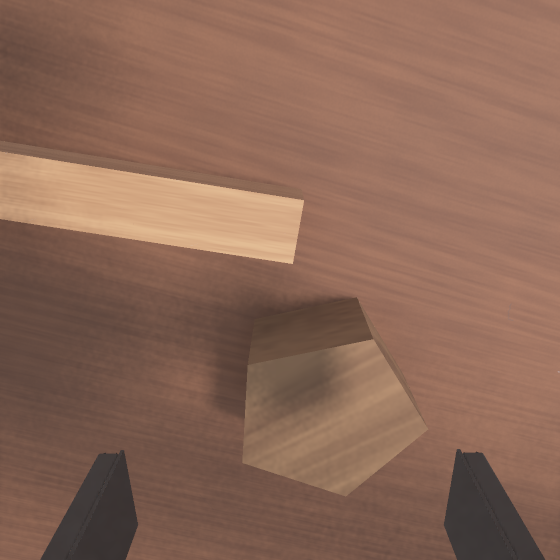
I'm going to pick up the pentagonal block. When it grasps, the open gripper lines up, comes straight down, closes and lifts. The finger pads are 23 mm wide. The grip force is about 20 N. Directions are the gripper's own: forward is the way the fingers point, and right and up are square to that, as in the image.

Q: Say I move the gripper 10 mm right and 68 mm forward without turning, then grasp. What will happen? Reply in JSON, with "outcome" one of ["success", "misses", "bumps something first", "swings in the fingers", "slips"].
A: {"outcome": "success"}
